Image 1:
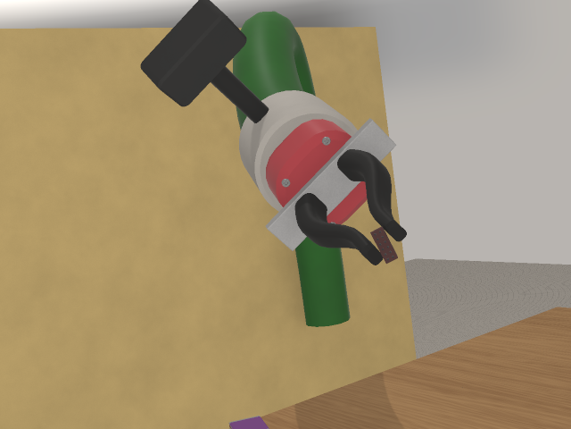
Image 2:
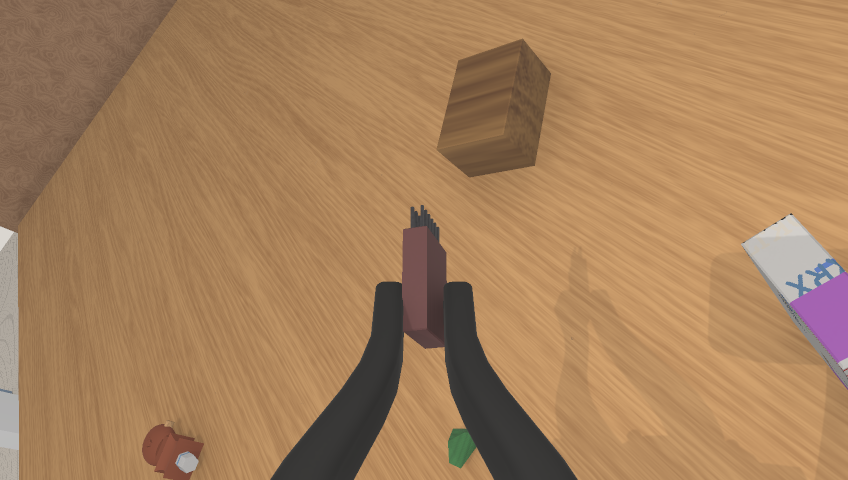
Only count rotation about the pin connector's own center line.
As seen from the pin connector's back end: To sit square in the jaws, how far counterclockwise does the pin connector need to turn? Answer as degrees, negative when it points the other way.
-18

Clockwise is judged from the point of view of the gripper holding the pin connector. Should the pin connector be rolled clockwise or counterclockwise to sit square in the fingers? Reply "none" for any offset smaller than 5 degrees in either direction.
Clockwise

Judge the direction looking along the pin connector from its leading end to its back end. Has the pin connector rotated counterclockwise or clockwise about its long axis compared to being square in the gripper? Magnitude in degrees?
Clockwise, 18 degrees

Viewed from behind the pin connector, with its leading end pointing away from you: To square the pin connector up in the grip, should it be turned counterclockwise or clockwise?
Clockwise
